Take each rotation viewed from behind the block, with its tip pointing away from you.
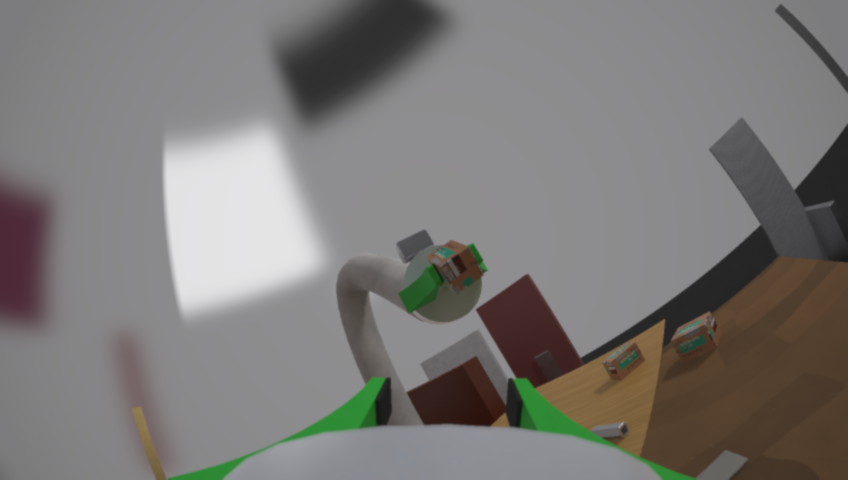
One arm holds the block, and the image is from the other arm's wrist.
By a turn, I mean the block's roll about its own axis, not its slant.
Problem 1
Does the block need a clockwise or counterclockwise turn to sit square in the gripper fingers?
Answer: Counterclockwise
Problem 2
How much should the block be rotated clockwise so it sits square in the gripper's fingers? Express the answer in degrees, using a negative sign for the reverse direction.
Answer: -7
